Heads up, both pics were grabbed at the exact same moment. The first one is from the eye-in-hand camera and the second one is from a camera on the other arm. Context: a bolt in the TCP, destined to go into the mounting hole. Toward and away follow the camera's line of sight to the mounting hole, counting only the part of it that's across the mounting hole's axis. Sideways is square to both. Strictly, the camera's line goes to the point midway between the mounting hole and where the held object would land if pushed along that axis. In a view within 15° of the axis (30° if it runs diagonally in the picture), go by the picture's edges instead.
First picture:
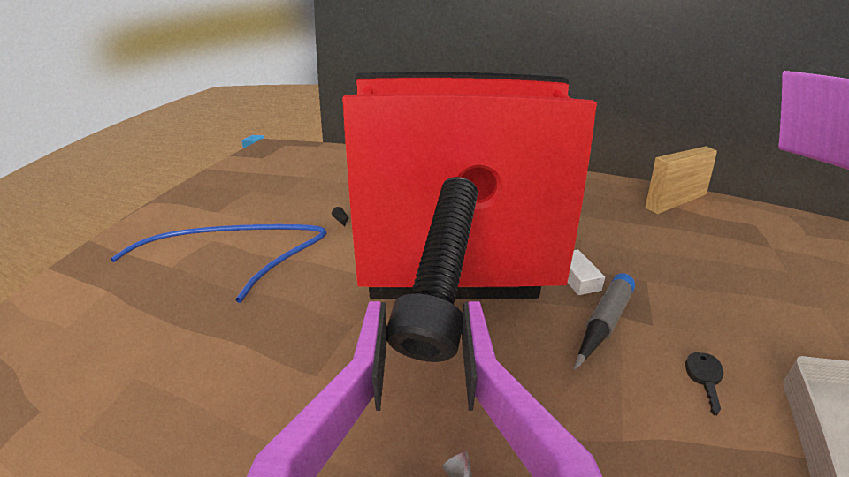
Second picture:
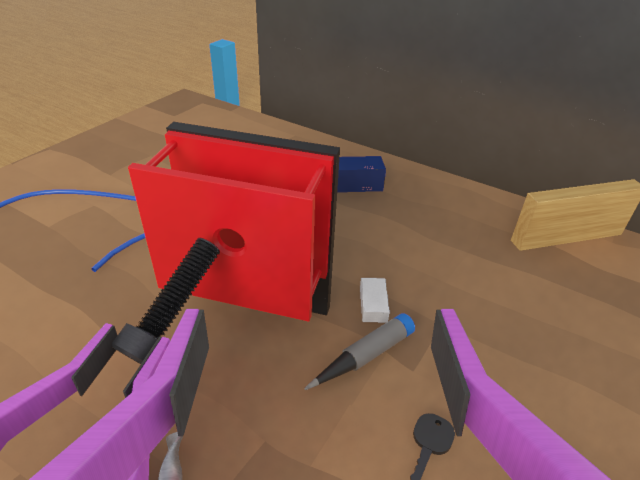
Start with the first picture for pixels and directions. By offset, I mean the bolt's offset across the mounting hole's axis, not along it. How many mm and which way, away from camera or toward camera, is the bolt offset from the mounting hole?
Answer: 4.8 mm toward the camera.
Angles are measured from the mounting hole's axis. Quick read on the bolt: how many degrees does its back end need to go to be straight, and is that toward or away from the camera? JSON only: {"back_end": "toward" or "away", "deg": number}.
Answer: {"back_end": "toward", "deg": 19}
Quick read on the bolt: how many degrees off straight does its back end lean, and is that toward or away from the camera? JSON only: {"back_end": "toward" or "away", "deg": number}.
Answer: {"back_end": "away", "deg": 19}
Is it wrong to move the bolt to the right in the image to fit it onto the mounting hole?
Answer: No
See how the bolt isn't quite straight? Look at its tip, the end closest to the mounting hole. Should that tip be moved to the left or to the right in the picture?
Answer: Left
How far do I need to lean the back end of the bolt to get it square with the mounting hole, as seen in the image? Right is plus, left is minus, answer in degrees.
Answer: 18°
